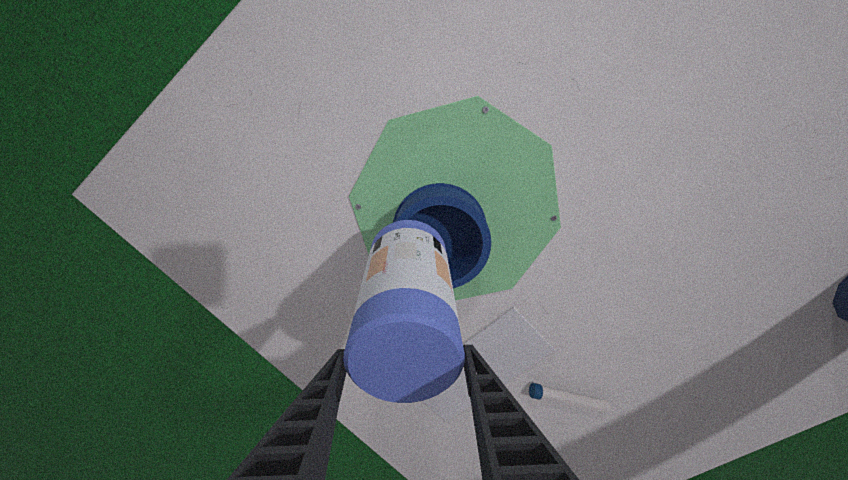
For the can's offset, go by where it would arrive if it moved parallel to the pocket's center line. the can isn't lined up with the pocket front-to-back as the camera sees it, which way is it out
back, away from the camera
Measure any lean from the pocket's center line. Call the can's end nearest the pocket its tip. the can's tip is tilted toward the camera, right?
yes
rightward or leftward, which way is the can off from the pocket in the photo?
leftward
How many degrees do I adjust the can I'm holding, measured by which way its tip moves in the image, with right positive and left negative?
3°
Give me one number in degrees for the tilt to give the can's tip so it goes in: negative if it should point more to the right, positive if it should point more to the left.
-3°
